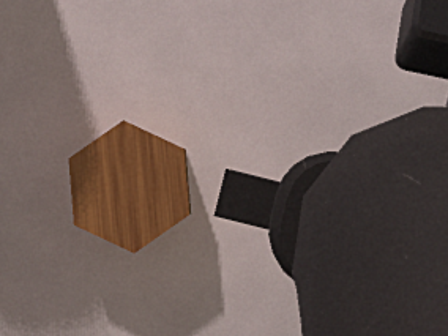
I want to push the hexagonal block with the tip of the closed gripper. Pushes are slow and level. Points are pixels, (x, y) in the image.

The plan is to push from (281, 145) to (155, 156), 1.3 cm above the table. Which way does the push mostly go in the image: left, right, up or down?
left

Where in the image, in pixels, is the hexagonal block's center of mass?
(131, 186)

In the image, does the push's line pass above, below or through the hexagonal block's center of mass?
Above it

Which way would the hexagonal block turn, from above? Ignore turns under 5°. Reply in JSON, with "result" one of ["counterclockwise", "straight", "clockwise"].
{"result": "counterclockwise"}
